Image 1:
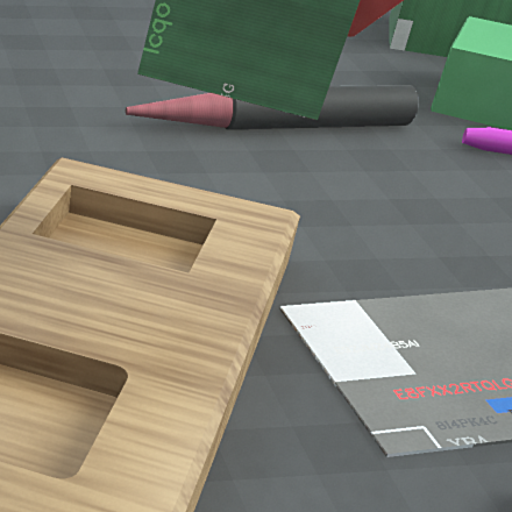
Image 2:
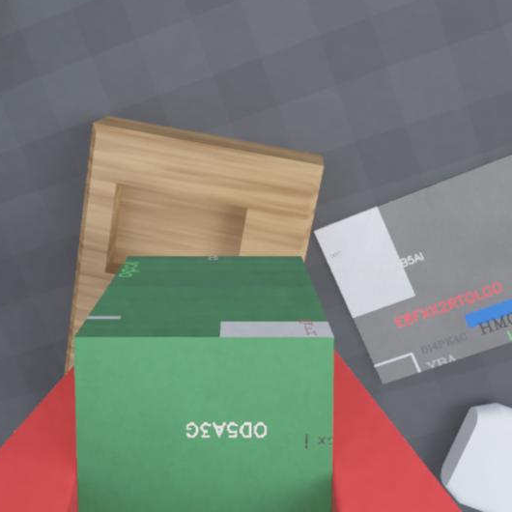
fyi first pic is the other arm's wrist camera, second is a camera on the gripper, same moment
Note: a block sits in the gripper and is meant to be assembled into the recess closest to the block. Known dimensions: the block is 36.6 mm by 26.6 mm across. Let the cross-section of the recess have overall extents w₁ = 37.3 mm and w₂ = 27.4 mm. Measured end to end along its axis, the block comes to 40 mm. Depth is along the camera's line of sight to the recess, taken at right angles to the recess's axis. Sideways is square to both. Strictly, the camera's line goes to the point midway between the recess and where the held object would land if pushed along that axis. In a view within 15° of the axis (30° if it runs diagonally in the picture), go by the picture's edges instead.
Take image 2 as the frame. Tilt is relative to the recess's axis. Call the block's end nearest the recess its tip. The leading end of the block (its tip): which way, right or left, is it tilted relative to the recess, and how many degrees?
Left, 3°
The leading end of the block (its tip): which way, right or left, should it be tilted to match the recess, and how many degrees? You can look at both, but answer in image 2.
Right, 3°
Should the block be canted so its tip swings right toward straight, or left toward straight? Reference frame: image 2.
Right
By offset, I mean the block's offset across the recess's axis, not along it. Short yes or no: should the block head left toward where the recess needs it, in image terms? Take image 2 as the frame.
Yes
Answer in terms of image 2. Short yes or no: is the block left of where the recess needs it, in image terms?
No
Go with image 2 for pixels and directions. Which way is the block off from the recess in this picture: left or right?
right
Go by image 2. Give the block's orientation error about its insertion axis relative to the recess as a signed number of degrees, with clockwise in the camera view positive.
-10°
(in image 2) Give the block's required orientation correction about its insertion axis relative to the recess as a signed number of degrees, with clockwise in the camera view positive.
10°
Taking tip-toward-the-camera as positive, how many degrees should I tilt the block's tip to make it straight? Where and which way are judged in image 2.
8 degrees
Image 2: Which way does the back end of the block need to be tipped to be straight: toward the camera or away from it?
The back end needs to be tipped away from the camera.
